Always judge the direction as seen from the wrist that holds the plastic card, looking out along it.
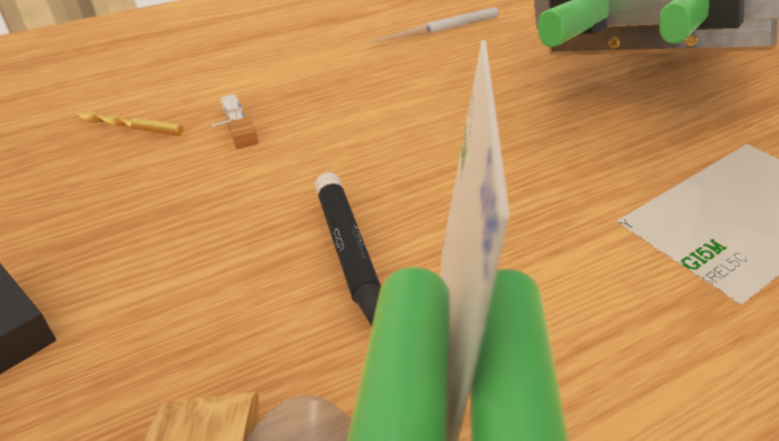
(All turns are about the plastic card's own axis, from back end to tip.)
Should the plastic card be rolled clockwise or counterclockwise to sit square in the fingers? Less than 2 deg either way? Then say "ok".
Counterclockwise
